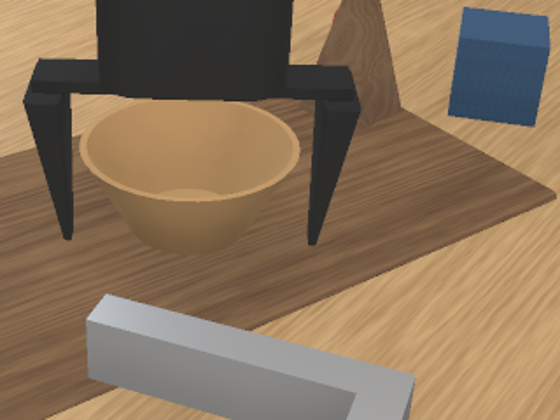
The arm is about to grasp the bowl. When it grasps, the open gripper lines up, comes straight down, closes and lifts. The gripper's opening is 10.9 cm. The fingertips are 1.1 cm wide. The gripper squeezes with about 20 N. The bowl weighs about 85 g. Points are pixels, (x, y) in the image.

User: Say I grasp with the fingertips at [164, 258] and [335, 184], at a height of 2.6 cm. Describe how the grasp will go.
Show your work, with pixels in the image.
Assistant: Way in: clear.
The fingers overlap it by 2.0 cm from their tips.
They meet a corner or a slope.
That's too steep for friction to hold.
Answer: It slips out as the fingers close.
